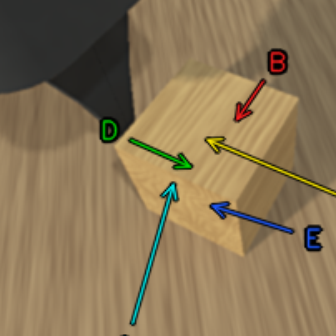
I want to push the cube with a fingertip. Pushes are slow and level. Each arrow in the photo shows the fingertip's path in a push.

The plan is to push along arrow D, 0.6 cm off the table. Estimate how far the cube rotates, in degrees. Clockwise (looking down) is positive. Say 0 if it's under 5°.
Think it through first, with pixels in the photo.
The push goes from (130, 140) to (189, 166).
In the photo, it goes mostly right.
The center of mass is at (216, 157). Projected to the push's height, it's at (221, 181).
The push's line passes through the center of mass.
Pushing right, through the center of mass, slides it with almost no turn.
Answer: 0
